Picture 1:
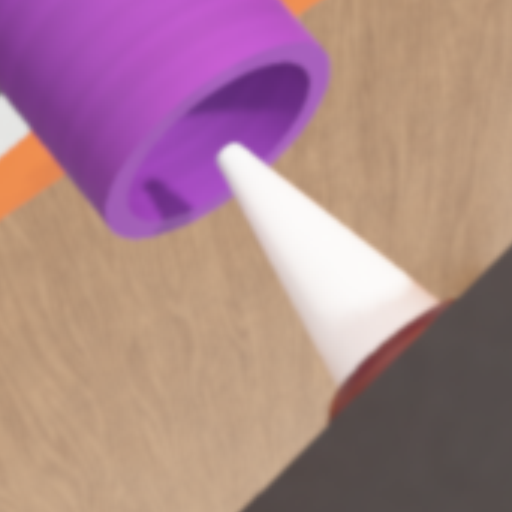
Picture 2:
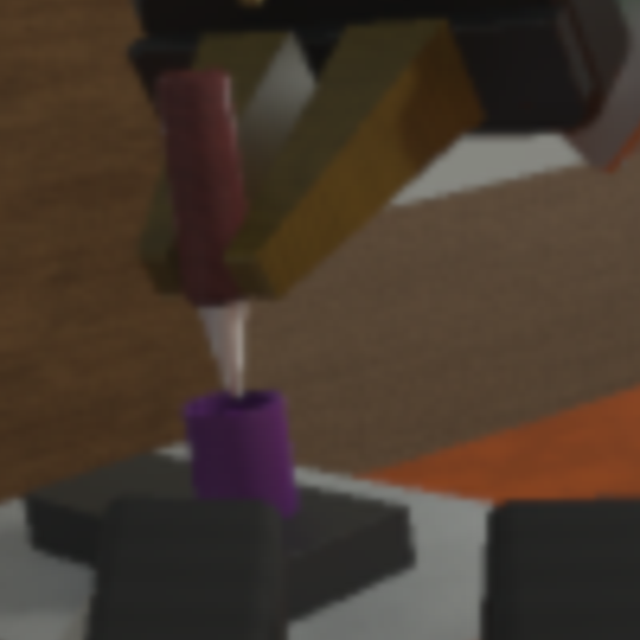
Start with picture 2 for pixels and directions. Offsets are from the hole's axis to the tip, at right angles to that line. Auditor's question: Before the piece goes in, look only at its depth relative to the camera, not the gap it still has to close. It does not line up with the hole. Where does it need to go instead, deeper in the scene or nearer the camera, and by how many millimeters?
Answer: Nearer the camera, 1 mm
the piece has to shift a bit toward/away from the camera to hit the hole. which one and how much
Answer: toward, 1 mm
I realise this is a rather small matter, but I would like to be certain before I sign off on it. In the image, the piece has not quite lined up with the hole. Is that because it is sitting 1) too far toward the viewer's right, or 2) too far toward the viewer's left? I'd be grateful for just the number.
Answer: 1
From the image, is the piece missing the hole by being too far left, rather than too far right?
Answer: No
